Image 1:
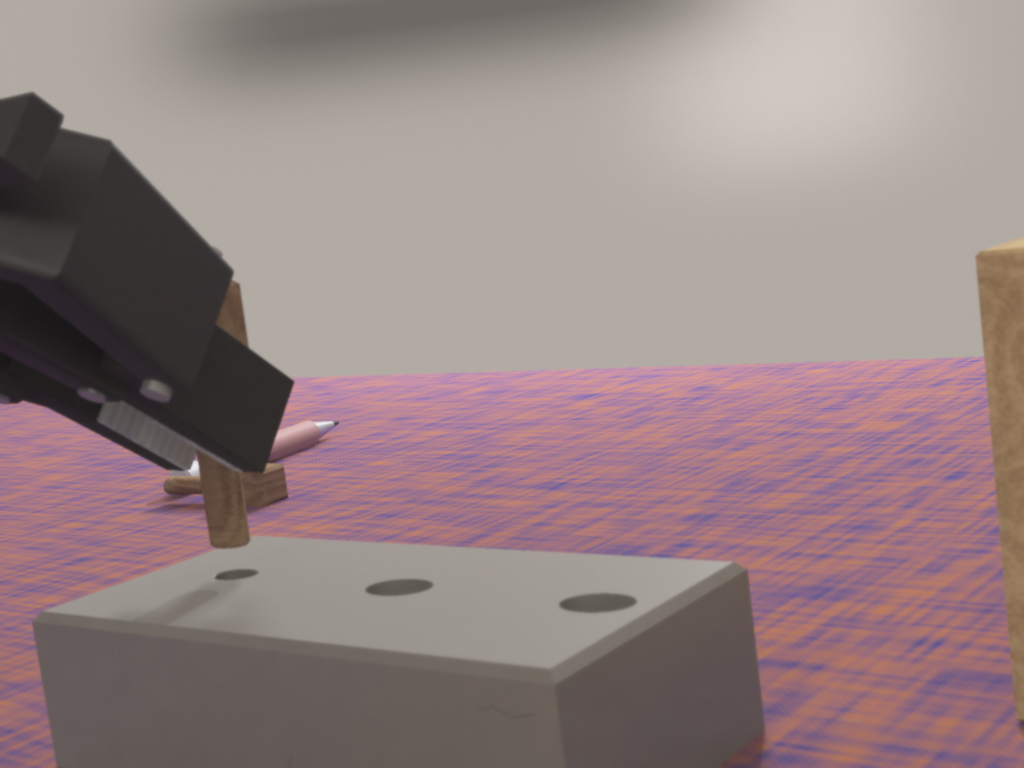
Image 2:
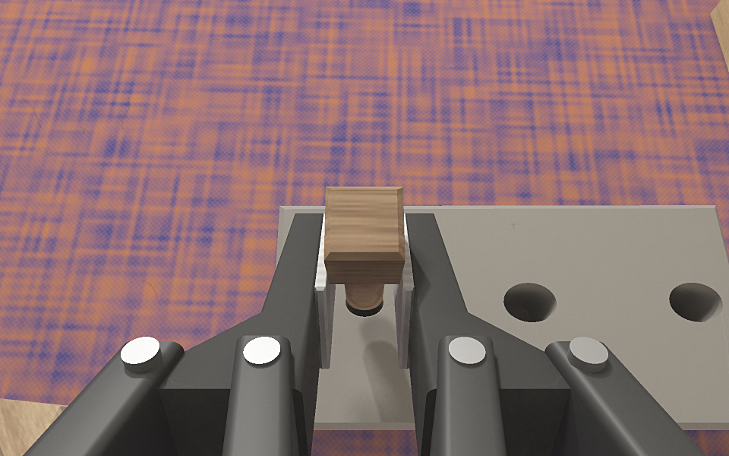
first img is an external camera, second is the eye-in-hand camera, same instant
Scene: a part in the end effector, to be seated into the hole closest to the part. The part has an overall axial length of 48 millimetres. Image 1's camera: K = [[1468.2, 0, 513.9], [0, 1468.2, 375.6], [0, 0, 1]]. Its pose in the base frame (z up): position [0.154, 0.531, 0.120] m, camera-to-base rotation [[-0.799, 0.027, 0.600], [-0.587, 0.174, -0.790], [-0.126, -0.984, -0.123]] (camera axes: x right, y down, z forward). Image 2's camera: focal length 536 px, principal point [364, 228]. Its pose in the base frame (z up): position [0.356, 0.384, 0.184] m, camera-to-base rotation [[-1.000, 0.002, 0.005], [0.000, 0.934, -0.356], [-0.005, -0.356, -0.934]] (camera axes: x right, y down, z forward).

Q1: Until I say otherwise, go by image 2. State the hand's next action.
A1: It's lined up and straight, so guide it straight in.
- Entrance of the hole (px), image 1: [235, 574]
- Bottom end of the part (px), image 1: [230, 544]
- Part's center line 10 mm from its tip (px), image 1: [222, 491]
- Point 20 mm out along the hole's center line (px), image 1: [219, 467]
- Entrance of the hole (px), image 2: [364, 302]
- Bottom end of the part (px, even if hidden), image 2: [364, 297]
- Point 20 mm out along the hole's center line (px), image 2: [364, 280]
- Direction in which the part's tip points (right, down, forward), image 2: [0.00, 0.36, 0.93]
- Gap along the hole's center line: 5.6 mm
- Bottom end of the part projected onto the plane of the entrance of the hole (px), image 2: [364, 302]
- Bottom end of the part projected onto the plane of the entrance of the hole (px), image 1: [235, 574]
